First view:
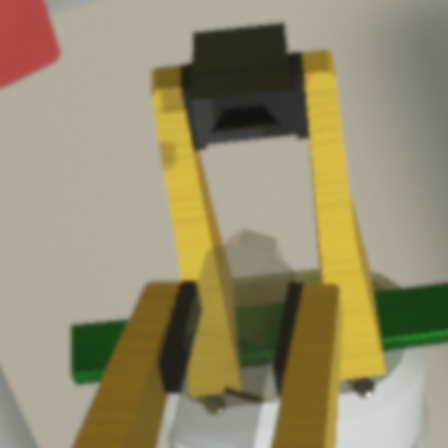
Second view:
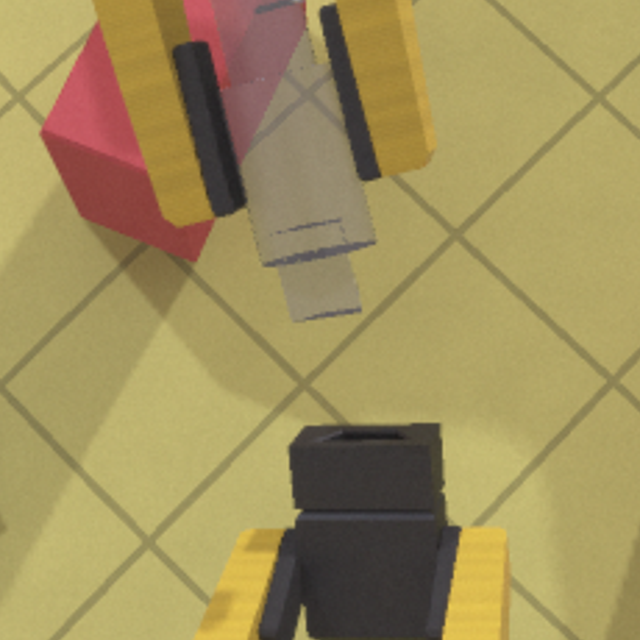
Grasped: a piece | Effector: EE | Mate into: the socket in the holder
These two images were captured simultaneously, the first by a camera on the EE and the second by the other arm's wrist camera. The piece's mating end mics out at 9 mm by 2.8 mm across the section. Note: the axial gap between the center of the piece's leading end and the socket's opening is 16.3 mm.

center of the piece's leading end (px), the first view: [257, 239]
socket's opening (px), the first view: [244, 118]
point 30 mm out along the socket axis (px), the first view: [251, 233]
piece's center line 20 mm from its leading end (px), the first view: [237, 330]
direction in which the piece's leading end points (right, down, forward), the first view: [0.01, -0.55, 0.83]
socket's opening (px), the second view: [365, 434]
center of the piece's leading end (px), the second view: [334, 313]
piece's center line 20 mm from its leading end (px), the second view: [285, 123]
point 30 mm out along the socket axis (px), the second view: [347, 166]
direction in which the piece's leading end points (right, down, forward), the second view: [0.22, 0.95, 0.22]
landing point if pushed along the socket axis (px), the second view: [346, 466]
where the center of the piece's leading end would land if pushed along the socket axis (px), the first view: [253, 179]

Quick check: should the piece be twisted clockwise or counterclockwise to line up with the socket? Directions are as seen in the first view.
counterclockwise

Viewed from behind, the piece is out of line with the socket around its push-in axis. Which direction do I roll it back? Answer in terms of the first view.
Counterclockwise

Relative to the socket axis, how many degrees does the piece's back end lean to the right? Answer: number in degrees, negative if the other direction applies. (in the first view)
-11

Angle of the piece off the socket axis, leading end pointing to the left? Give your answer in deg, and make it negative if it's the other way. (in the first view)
-11

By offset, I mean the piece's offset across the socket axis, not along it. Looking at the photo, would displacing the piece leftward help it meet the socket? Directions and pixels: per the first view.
Yes

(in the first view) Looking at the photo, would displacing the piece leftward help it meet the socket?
Yes

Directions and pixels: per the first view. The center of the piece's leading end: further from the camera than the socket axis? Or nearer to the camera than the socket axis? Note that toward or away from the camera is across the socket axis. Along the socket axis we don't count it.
further

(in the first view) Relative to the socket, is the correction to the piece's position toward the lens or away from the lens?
Toward the lens

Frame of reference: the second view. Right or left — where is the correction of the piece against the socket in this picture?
Right

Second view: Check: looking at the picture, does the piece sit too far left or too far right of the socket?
Too far left
